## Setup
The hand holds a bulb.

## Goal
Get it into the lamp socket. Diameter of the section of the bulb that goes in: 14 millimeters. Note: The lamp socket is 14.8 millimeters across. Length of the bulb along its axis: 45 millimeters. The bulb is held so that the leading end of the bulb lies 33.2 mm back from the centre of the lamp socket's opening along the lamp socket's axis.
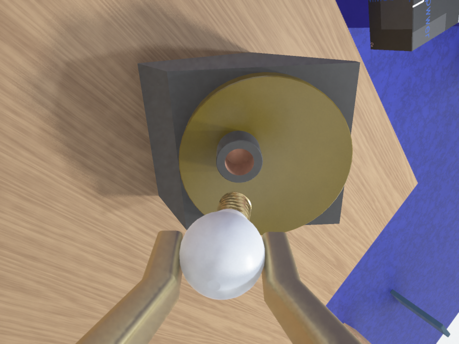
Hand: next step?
Swing the bulb's tail end 9.6° to the right, pivoting on its leading end. Move the bulb 3.3 mm to the right and 4.9 mm nearer to the camera. Then push it straight in.
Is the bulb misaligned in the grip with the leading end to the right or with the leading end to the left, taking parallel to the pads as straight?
right
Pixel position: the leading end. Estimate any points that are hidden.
(235, 205)
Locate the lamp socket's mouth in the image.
(239, 162)
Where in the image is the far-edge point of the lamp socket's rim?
(240, 175)
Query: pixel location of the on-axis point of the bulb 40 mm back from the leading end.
(217, 273)
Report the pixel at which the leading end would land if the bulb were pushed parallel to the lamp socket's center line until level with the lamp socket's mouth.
(233, 171)
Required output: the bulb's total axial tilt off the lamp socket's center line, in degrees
9.6°
